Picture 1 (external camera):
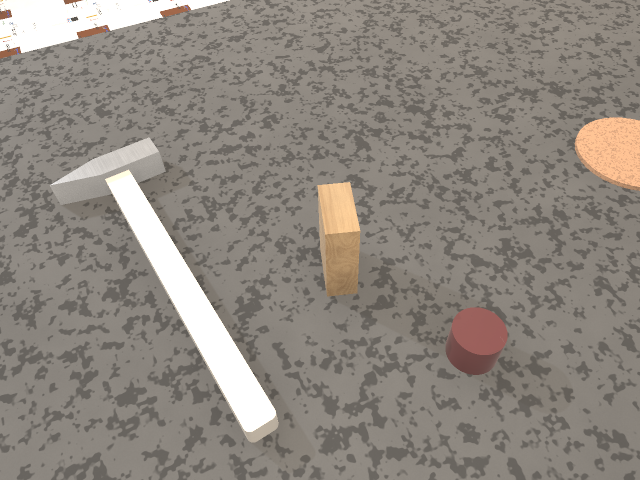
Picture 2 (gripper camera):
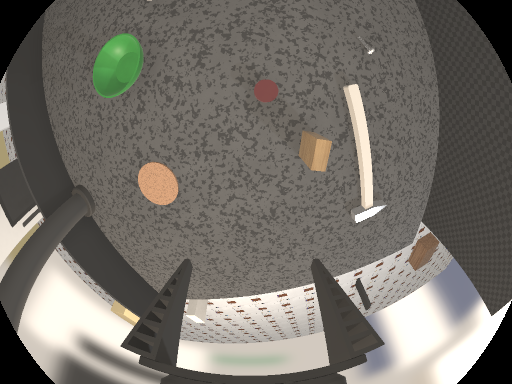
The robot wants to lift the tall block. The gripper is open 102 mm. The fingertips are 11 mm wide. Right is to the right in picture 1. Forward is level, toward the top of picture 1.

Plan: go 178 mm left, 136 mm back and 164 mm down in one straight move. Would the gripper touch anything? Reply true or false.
true
